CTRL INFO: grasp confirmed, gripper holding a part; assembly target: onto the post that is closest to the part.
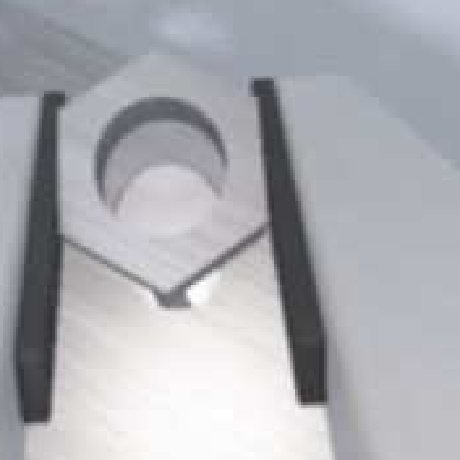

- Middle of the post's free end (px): [169, 220]
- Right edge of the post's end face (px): [226, 220]
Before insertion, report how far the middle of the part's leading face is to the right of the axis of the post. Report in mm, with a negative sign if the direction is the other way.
0
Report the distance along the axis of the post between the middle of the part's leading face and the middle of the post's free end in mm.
Unclear from nearly end-on: roughly 0 to 7 mm. A look from the side would help.
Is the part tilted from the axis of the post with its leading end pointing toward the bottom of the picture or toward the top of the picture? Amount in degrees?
0.5° up
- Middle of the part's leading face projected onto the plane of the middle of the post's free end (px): [165, 184]
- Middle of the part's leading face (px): [165, 183]
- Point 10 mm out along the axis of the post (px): [166, 199]
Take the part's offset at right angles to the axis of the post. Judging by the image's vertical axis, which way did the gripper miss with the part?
Up
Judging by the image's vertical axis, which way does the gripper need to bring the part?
Down
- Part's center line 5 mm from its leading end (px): [162, 172]
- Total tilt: 1.1°
